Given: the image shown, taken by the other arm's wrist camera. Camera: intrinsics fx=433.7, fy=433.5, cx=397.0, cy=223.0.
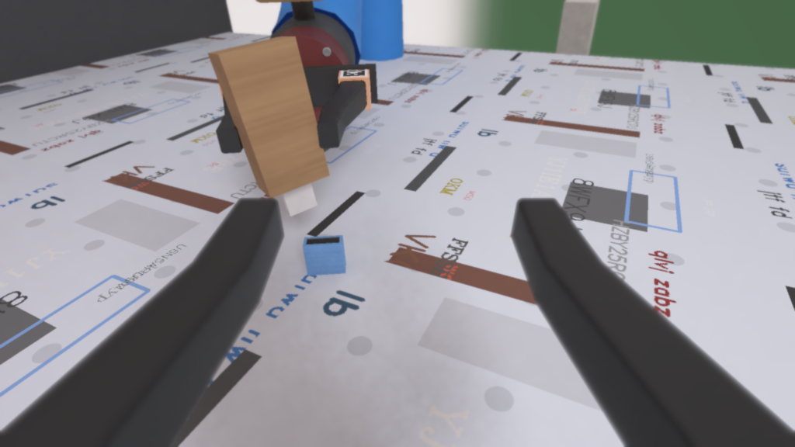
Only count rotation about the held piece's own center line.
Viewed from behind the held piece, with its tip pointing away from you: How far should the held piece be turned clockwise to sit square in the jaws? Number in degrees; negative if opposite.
30

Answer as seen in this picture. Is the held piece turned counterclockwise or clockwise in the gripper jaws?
counterclockwise
